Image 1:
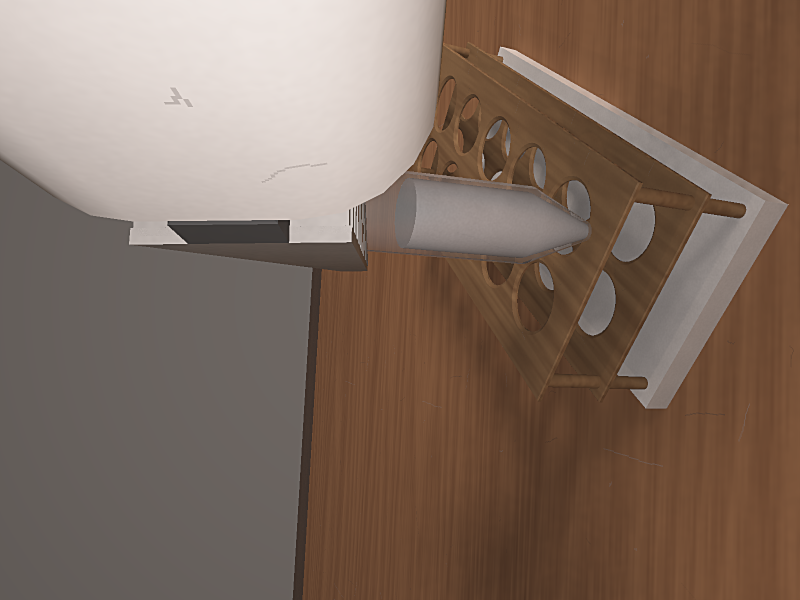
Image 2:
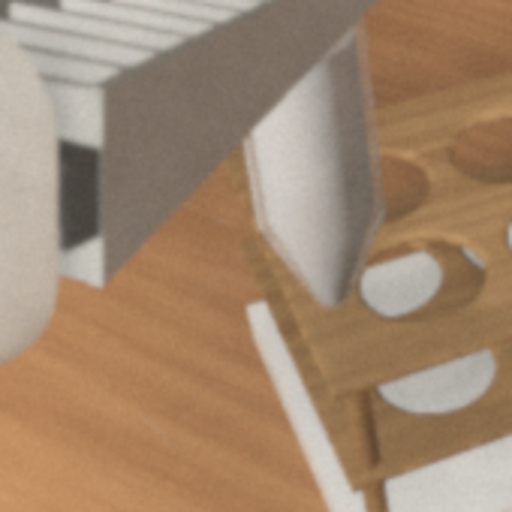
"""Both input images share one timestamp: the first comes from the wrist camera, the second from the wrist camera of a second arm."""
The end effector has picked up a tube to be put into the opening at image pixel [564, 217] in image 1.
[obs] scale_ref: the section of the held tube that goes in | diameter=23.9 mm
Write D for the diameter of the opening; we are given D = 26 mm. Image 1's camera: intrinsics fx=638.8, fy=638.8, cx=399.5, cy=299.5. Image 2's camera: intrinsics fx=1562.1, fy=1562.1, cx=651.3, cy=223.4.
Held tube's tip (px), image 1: [586, 231]
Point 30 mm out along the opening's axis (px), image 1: [488, 206]
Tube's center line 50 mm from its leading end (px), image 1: [439, 216]
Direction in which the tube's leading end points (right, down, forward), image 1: [0.95, 0.06, 0.30]
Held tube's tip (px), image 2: [333, 299]
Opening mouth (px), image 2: [423, 275]
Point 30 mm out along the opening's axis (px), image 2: [408, 160]
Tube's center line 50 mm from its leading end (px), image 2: [303, 85]
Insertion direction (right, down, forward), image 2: [0.00, 0.76, 0.64]
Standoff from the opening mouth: 4.7 mm
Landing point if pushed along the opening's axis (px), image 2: [336, 316]
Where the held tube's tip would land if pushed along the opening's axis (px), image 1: [598, 233]
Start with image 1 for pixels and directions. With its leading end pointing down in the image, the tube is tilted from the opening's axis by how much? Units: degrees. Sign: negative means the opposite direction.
-1.4
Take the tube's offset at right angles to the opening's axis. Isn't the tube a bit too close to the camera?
Yes
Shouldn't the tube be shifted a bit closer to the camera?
No
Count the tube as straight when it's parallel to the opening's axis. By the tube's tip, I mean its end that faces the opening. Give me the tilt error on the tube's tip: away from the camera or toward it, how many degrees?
Toward the camera, 3.0°
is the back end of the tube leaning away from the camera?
yes
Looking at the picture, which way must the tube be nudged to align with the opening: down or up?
Up
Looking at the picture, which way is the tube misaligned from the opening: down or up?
Down
